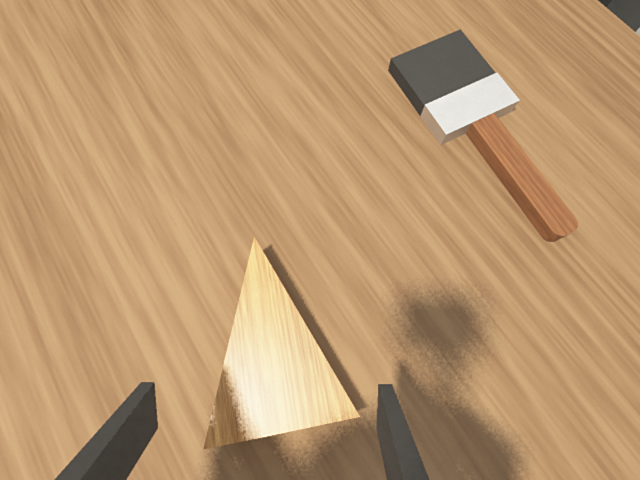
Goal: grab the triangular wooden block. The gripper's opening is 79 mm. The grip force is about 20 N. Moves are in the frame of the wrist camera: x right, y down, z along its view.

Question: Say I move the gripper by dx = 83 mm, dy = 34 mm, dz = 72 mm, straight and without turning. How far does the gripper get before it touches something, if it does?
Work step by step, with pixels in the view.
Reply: Path of the gripper's tip: [266, 406] to [438, 413]
Height above the table: 81 mm to 2 mm
After 72 mm, a finger hits the triangular wooden block at [295, 427].
Answer: About 72 mm
